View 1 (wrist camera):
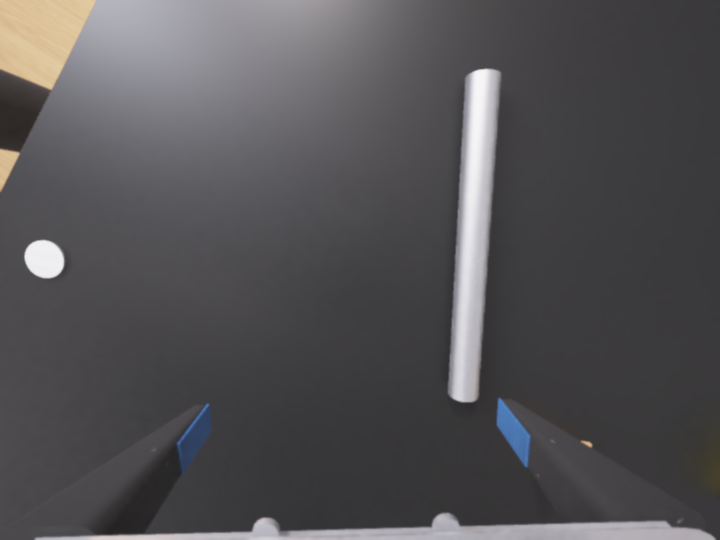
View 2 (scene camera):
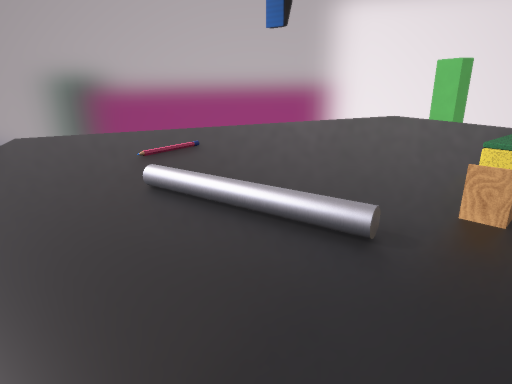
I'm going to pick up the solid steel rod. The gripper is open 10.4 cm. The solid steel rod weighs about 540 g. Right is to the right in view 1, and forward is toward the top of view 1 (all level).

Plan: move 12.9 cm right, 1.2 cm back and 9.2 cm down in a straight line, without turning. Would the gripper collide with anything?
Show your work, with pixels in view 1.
Path of the gripper's tip: (355, 414) to (553, 345)
Height above the table: 12.0 cm to 2.7 cm
Nothing is in the way.
Answer: No.
